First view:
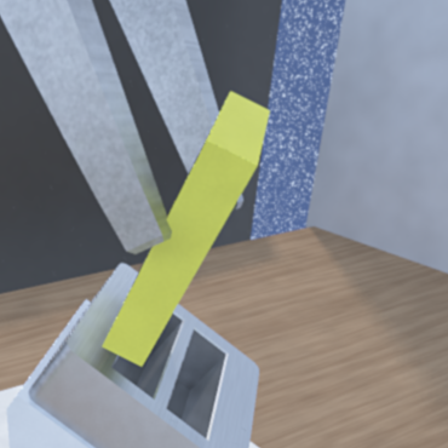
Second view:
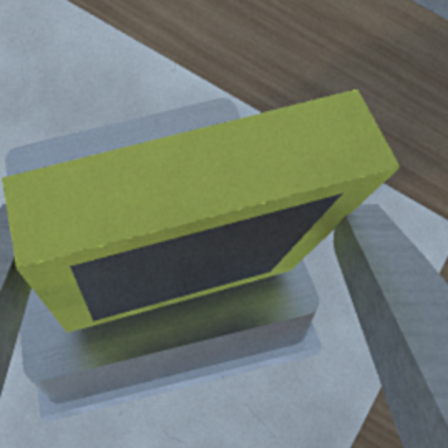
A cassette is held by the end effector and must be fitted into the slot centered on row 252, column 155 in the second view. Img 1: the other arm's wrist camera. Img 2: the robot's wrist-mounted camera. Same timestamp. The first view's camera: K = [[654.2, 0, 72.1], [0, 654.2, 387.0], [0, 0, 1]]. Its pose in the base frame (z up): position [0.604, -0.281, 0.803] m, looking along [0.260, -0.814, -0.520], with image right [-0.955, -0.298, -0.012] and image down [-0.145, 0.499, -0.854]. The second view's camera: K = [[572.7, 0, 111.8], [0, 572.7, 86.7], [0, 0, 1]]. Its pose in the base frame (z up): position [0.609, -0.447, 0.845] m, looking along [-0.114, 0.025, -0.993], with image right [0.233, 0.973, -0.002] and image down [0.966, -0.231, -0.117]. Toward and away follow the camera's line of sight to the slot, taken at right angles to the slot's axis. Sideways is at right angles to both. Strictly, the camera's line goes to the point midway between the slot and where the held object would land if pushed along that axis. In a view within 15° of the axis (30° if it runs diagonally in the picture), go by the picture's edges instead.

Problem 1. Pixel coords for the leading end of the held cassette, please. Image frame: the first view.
[140, 313]
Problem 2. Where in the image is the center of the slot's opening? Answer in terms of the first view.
[152, 341]
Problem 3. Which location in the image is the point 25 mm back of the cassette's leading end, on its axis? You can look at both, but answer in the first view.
[182, 235]
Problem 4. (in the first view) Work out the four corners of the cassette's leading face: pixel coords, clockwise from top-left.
[140, 268], [173, 285], [141, 366], [101, 346]
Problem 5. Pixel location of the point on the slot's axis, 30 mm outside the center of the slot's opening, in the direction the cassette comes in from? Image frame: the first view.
[222, 261]
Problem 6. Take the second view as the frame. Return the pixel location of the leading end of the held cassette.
[172, 273]
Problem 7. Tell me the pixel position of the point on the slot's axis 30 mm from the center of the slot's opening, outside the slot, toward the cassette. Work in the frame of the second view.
[142, 181]
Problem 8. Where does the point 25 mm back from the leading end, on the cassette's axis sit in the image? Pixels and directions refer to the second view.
[181, 239]
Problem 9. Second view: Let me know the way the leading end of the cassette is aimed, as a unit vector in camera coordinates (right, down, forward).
[0.03, 0.50, 0.86]
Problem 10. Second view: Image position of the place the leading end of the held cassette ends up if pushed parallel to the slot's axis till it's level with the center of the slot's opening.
[174, 284]
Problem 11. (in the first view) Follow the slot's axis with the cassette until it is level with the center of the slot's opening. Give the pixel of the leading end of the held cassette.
[128, 327]
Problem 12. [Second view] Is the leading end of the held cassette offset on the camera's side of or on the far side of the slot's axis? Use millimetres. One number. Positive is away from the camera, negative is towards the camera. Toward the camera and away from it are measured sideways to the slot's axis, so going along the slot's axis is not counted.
-7.4
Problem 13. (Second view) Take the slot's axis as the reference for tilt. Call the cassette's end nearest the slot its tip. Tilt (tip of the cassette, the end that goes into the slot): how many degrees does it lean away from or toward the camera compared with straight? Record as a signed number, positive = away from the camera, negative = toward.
10°
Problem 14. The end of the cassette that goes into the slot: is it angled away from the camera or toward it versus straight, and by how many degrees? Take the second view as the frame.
Away from the camera, 10°
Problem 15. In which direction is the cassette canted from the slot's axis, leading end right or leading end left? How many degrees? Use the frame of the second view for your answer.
5° left
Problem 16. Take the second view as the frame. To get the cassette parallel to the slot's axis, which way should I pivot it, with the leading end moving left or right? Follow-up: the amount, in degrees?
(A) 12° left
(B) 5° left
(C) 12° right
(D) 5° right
D
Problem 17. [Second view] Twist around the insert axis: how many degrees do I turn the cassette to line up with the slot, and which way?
2°, clockwise
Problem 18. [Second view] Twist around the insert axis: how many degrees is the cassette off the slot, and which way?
2°, counterclockwise
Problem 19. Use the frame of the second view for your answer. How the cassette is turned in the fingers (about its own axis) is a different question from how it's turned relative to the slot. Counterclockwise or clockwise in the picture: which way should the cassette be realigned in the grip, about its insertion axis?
clockwise
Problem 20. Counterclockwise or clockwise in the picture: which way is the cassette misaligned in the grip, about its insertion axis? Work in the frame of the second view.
counterclockwise
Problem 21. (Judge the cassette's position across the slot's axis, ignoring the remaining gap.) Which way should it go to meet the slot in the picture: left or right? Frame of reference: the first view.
Right
